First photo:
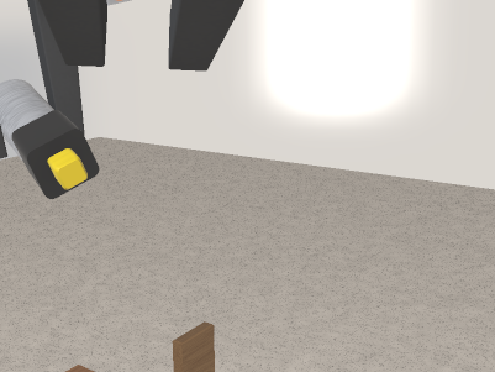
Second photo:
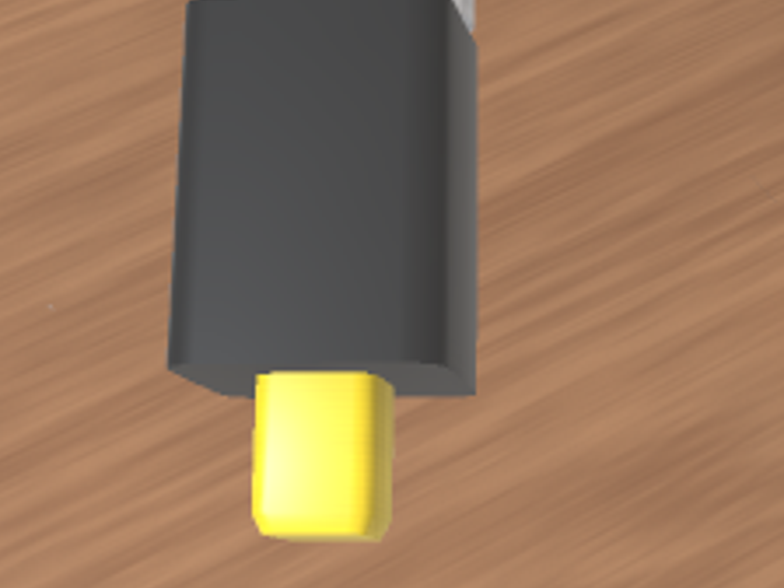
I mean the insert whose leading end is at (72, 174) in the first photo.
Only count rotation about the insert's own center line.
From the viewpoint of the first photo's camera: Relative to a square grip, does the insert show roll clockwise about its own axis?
no

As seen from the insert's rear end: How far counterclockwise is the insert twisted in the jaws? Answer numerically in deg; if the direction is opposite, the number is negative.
-14

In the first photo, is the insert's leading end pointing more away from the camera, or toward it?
toward
